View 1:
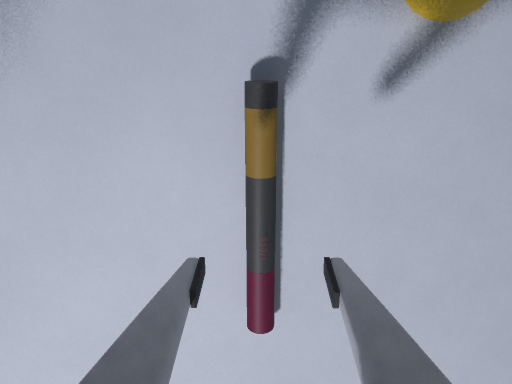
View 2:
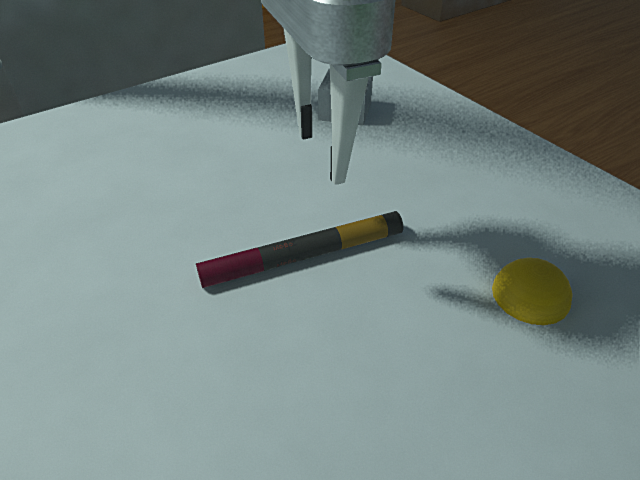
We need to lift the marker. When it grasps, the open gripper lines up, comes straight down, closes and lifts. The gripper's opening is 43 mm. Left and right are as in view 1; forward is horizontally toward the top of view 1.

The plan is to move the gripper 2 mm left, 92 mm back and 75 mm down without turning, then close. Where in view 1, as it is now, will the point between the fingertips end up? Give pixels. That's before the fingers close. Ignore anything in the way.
(259, 332)

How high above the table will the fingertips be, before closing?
2 mm

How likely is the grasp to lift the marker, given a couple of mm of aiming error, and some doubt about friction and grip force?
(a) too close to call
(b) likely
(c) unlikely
c
